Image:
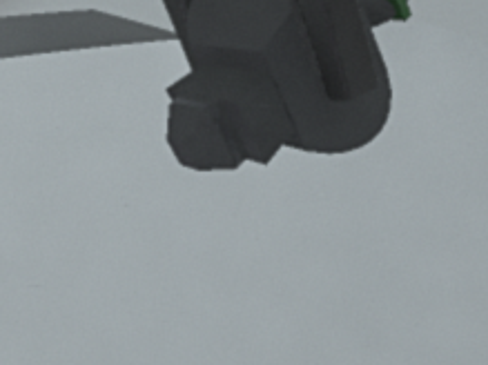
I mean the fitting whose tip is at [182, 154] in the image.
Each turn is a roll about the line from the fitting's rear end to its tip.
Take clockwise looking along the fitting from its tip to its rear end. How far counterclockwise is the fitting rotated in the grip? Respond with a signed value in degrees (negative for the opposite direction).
-9.3
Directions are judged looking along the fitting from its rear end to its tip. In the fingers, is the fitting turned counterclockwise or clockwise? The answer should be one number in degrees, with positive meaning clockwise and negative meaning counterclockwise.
-9.3
